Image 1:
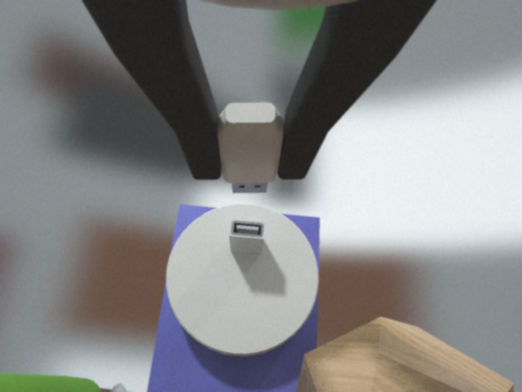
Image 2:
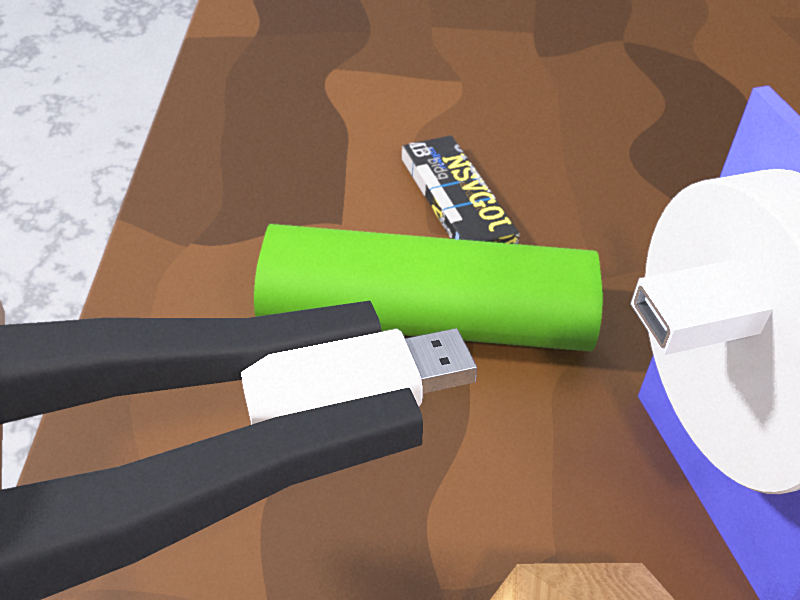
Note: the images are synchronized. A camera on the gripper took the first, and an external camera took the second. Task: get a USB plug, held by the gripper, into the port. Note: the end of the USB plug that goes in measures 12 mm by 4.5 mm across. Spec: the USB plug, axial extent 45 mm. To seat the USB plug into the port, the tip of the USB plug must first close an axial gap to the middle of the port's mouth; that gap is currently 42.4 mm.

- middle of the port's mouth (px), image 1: [247, 228]
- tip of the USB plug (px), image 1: [249, 187]
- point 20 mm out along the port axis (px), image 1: [248, 212]
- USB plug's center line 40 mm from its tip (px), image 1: [250, 123]
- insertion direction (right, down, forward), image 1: [-0.02, 0.40, 0.92]
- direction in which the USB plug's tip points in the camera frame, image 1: [-0.01, 0.39, 0.92]
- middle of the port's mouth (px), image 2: [651, 316]
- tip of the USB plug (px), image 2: [466, 354]
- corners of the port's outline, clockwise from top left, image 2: [640, 289], [668, 329], [662, 344], [636, 304]
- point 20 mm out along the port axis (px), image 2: [566, 334]
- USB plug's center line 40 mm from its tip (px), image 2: [272, 395]
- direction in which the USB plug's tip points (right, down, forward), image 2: [0.96, -0.18, 0.21]
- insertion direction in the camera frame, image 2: [0.96, -0.19, 0.23]
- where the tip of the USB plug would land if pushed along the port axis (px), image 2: [652, 315]
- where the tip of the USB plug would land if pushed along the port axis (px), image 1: [248, 227]

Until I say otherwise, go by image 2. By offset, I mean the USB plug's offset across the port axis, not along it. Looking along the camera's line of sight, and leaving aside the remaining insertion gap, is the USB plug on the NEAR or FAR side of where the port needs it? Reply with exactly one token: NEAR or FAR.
NEAR

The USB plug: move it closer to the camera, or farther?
Farther

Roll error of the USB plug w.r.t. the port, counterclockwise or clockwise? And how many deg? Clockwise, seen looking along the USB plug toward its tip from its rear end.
counterclockwise, 6°

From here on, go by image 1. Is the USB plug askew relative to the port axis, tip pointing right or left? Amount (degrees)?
right, 1°
